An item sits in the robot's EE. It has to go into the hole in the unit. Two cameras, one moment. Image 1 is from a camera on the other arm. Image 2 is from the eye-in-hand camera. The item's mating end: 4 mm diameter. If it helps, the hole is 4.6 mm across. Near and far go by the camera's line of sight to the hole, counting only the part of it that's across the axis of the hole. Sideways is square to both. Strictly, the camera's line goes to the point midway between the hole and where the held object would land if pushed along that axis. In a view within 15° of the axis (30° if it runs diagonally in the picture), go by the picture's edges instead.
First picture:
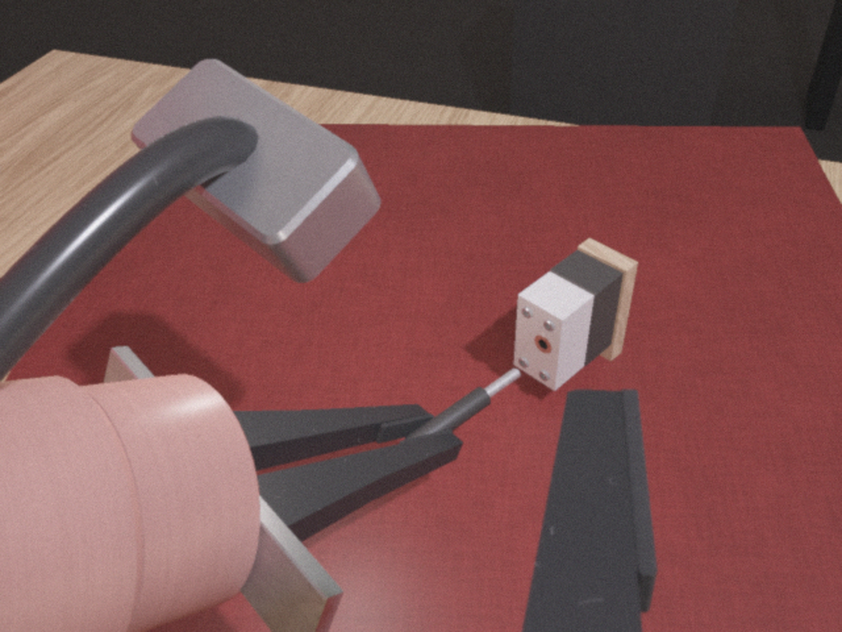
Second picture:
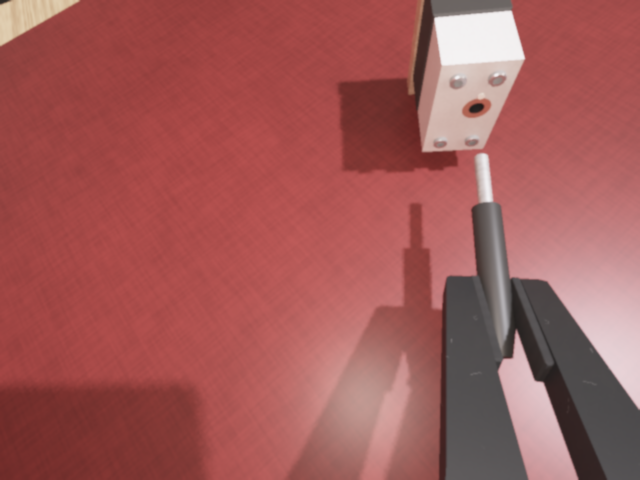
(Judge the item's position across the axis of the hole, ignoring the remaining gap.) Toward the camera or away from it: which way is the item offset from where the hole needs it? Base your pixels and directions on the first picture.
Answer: Away
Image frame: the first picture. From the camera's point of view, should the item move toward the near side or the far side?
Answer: Toward the near side.
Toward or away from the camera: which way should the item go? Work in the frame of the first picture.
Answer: Toward the camera
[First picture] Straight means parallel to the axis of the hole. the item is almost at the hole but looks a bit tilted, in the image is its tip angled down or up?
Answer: its tip is angled down.
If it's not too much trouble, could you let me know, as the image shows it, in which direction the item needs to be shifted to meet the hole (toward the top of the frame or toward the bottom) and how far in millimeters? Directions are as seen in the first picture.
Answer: Toward the top of the frame, 2.2 mm
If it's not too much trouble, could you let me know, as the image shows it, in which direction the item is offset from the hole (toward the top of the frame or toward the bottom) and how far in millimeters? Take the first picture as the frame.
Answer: Toward the bottom of the frame, 2.2 mm
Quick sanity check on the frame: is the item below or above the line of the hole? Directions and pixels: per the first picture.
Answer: Below
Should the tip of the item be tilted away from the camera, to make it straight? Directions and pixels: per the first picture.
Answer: Yes
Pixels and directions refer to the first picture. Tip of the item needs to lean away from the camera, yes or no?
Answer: Yes
